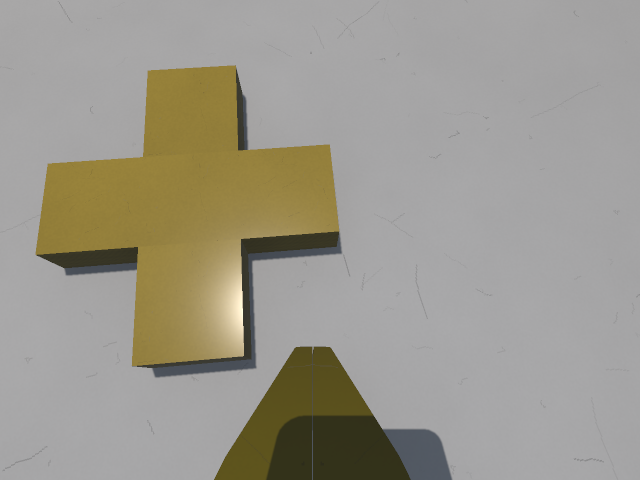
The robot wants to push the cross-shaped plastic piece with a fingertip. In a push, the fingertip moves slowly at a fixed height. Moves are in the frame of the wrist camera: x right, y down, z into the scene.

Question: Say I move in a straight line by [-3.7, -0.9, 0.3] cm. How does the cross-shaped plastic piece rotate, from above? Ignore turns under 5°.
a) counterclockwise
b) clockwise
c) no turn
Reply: b

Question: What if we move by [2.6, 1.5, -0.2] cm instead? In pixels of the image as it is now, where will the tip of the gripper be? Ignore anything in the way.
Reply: [405, 409]
